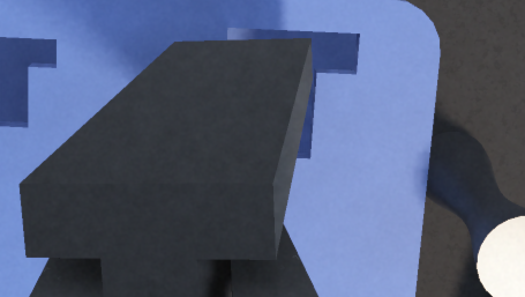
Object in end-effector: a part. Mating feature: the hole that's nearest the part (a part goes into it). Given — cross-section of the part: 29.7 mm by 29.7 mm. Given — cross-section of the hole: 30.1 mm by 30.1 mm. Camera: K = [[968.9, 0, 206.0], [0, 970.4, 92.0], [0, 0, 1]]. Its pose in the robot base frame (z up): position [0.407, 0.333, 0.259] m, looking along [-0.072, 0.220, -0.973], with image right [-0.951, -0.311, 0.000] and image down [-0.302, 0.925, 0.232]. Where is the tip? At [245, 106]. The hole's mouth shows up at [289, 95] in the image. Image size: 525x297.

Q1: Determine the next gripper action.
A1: Swing the part's tail end 8° right, pivoting on its tip. Twist it 6° clockwise, as seen from its tail end. Move the part 11 mm right. Then push it straight in.

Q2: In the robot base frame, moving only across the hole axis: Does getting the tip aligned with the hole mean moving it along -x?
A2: yes

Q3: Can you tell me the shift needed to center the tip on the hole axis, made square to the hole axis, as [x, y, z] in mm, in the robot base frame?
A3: [-10.2, -3.3, 0.0]

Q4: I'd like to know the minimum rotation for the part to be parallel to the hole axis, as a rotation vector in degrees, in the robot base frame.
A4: [2, -8, 0]
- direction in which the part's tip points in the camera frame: [0.15, -0.21, 0.97]

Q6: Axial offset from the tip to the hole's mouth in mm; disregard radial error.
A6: Can't tell exactly from nearly end-on: probably 0 to 16 mm. A side view would help.
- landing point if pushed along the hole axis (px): [243, 94]
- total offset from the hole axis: 11 mm
